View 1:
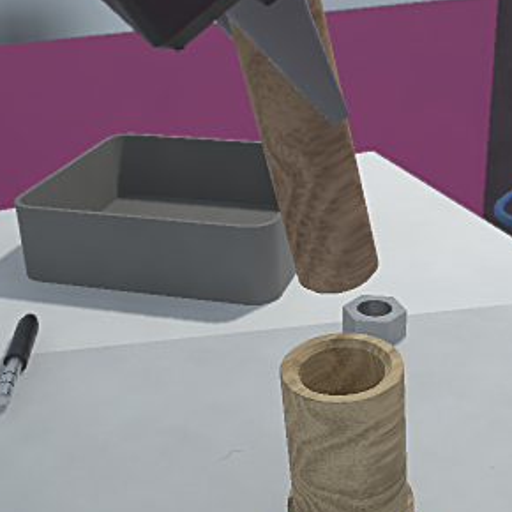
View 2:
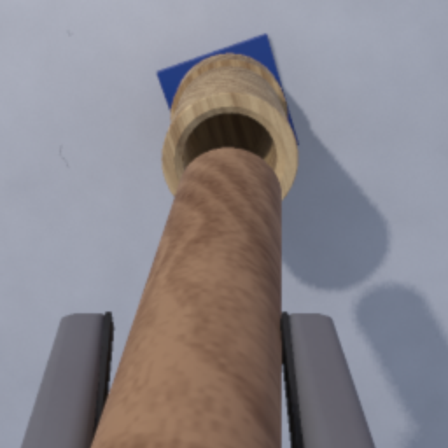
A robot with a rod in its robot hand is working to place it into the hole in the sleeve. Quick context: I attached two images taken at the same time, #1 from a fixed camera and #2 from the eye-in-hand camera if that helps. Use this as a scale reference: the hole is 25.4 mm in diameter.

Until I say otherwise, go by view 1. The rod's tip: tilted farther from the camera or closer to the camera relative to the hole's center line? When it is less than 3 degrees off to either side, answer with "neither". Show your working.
If it were straight, the rod would be seen about 61° from end-on
It's seen about 62° from end-on
Its back end leans 62 - 61 = 1° farther from the camera, so its tip points closer to the camera
Final answer: neither
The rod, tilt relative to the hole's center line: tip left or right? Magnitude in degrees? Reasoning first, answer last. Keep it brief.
Tip at (339, 276)
50 mm back along its center line: (298, 106)
If it were straight, that would be at (328, 102)
The difference has a component of 30.8 px left
At about 3.98 px/mm, that's 30.8 / 3.98 = 7.7 mm
Its back end leans asin(7.7 / 50) = 9° that way, so its tip points right
Final answer: right, 9 degrees
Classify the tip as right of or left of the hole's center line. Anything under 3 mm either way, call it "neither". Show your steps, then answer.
Tip at (339, 276), hole at (341, 365)
Gap along the axis ≈ 29.3 mm
Pushed straight in, it lands at (345, 364)
Its miss has a component of 4.1 px right
Scale that way ≈ 3.43 px/mm
Offset = 4.1 / 3.43 = 1.2 mm
Final answer: neither
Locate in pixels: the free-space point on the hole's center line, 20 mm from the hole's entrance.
(337, 306)
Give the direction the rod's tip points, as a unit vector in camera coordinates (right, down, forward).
[0.24, 0.86, 0.46]
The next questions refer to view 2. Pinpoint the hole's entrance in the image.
(229, 161)
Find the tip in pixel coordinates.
(230, 192)
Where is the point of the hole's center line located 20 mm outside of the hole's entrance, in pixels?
(229, 184)
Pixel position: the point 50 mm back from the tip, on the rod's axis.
(206, 338)
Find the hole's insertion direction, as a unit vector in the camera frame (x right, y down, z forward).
[0.06, -0.36, 0.93]
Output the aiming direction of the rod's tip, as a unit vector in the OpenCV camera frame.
[0.13, -0.48, 0.87]
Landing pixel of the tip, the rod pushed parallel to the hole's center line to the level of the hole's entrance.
(229, 156)
